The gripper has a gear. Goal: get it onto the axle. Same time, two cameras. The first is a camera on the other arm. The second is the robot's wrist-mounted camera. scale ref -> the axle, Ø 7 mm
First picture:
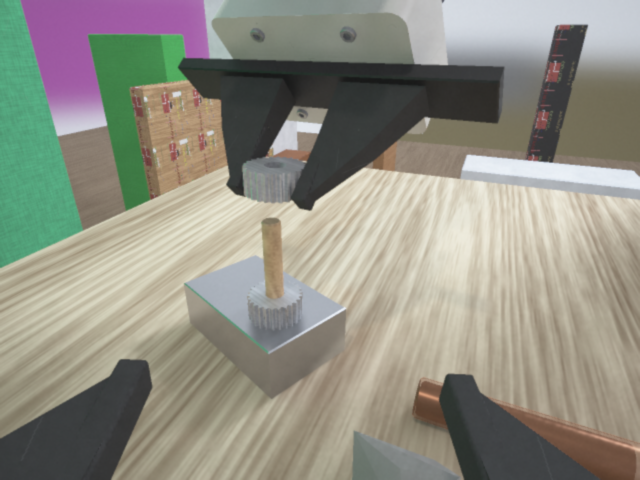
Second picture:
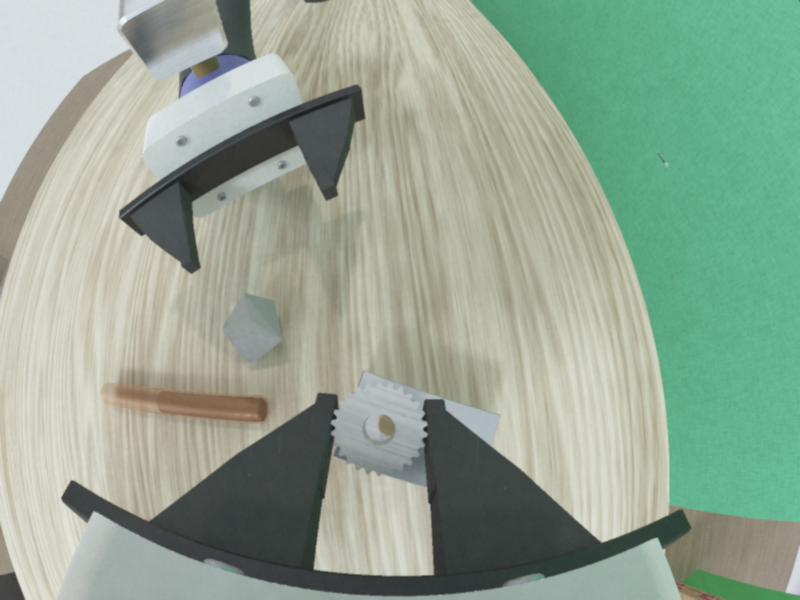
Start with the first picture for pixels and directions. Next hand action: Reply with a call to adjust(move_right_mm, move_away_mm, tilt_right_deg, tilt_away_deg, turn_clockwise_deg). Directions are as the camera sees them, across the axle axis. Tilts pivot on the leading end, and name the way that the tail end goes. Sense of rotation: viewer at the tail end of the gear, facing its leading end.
adjust(-2.2, 1.7, -1, 0, 0)
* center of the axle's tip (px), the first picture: (271, 220)
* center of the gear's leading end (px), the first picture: (276, 192)
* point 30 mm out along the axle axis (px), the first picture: (266, 134)
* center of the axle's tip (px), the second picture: (390, 424)
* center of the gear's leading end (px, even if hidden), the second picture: (379, 426)
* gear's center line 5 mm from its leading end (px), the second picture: (379, 428)
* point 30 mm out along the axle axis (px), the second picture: (393, 434)
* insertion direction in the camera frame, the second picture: [-0.05, 0.32, 0.94]
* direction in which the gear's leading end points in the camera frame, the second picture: [-0.04, 0.32, 0.95]
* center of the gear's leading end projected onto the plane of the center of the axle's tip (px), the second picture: (380, 424)
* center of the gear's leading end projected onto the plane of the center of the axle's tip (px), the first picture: (277, 222)
